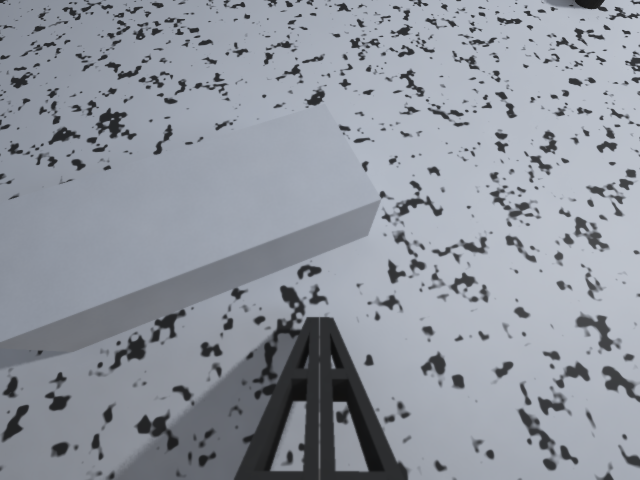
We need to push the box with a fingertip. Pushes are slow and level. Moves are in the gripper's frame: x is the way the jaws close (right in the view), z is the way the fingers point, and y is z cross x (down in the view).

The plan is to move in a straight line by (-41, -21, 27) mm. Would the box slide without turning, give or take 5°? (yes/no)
yes
